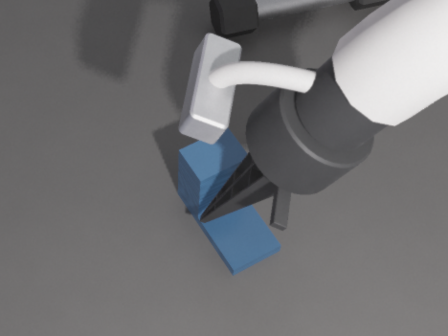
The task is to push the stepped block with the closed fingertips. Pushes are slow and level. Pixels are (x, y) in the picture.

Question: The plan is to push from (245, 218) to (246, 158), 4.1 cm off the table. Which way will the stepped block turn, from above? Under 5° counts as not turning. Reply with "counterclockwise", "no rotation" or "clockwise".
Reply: counterclockwise
